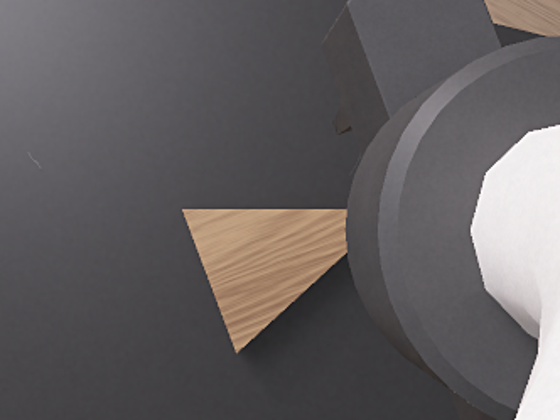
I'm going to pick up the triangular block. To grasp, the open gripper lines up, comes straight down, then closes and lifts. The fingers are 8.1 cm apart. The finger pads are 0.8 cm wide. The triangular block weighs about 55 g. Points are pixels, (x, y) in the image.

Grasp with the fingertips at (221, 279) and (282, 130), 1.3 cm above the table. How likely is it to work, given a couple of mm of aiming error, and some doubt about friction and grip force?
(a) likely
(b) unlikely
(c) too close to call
b
